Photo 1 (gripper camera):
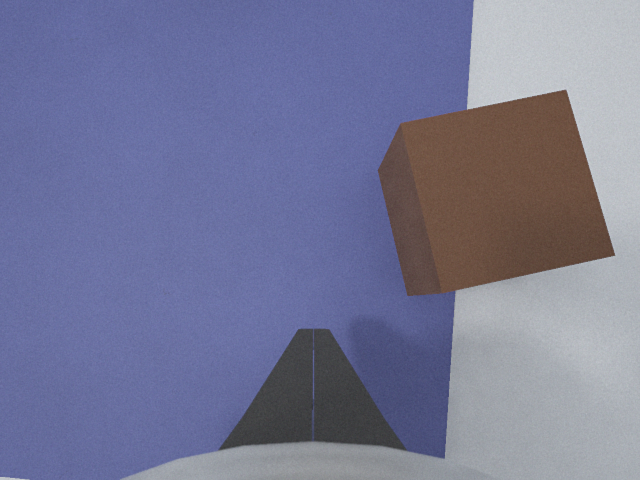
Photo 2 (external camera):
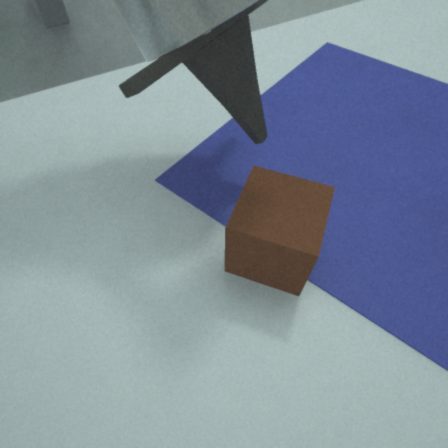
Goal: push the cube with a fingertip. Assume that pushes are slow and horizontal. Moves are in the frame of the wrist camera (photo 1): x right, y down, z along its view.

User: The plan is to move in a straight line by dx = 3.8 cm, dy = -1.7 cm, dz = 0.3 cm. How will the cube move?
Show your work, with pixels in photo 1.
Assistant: The push goes from [313, 335] to [460, 268].
In photo 1, it goes mostly right.
The center of mass is at [476, 205]. Projected to the push's height, it's at [491, 197].
The push's line passes below the center of mass.
Pushing right, below the center of mass, turns it counterclockwise.
Answer: It slides, and turns counterclockwise by about 15° (seen from above).

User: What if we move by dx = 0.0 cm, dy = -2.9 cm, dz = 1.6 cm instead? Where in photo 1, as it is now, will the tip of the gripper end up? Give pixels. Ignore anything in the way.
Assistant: [314, 224]

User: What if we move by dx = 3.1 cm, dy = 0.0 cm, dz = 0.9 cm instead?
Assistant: [428, 328]

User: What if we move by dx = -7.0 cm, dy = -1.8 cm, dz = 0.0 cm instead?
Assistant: [37, 262]

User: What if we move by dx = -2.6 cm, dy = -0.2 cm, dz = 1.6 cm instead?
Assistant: [223, 318]

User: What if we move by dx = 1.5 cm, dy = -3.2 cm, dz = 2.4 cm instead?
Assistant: [364, 214]
